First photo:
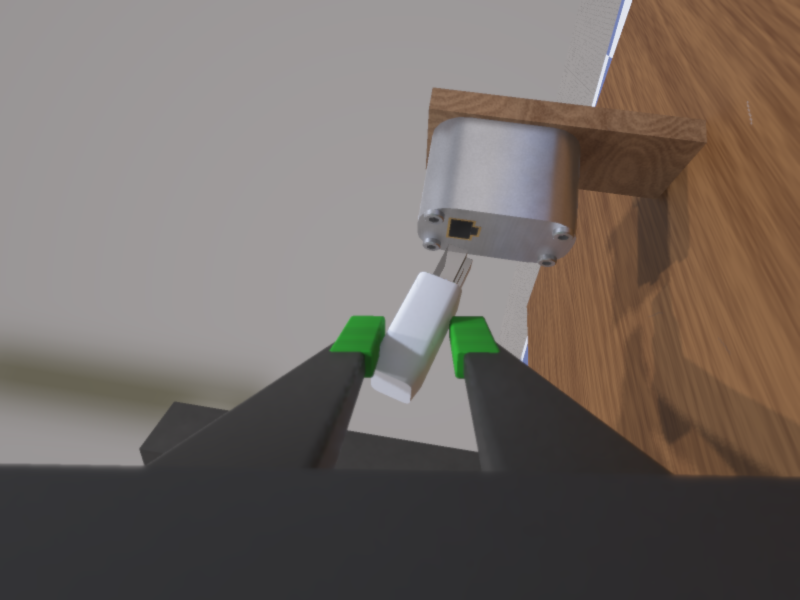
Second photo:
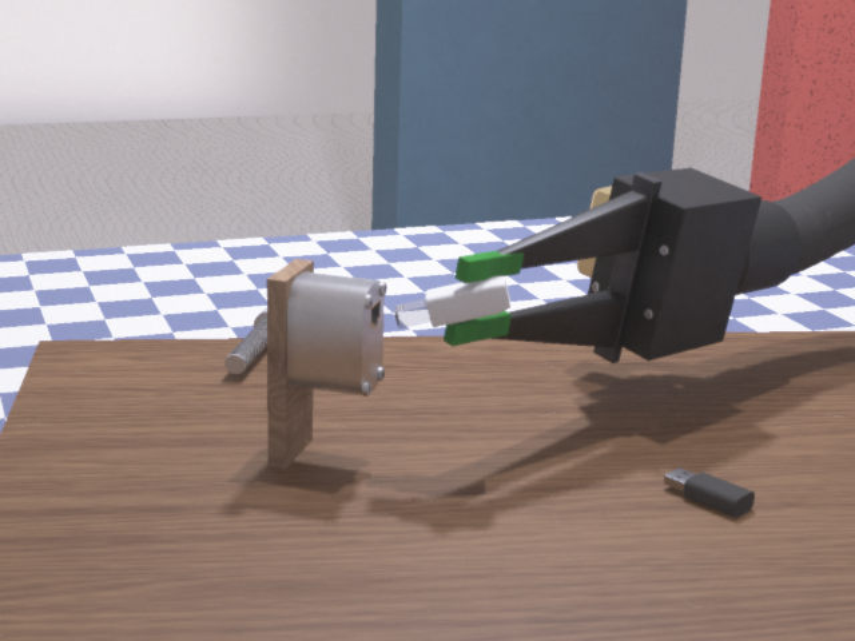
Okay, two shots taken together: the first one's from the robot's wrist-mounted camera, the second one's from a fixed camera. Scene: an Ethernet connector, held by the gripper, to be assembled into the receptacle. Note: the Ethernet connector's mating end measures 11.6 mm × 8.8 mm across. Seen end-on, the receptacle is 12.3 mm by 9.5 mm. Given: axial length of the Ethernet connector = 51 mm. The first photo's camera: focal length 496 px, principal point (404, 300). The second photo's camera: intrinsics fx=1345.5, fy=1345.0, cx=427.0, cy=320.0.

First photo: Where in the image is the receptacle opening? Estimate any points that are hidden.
(460, 229)
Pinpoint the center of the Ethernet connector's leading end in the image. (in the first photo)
(456, 258)
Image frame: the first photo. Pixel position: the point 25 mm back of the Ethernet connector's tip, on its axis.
(426, 316)
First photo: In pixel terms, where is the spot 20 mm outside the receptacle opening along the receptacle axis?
(452, 284)
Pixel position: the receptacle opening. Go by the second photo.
(375, 312)
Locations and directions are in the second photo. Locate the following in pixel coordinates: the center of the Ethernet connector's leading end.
(396, 316)
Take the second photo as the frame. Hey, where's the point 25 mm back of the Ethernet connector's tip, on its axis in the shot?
(451, 304)
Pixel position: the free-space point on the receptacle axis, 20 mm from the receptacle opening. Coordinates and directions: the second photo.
(418, 318)
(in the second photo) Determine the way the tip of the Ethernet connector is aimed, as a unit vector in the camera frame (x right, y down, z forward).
[-0.97, 0.21, 0.11]
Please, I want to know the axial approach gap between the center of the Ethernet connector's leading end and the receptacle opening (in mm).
10.3
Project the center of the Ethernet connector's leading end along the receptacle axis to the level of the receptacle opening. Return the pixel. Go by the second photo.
(374, 313)
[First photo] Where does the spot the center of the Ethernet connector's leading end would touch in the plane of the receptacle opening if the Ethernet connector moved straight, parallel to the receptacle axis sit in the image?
(460, 230)
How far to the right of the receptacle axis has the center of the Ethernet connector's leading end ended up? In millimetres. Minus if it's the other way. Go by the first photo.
0.0
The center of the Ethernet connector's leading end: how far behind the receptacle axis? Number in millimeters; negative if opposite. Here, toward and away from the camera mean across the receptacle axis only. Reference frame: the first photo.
0.8
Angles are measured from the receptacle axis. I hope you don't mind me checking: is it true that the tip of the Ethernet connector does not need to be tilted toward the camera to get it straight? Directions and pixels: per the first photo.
No
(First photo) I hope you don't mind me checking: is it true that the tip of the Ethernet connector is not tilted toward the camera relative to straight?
Yes
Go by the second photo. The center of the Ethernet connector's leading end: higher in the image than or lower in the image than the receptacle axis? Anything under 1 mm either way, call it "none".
none
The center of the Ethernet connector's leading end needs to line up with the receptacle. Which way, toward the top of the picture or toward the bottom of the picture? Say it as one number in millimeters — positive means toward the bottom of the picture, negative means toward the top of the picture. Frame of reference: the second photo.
-0.3
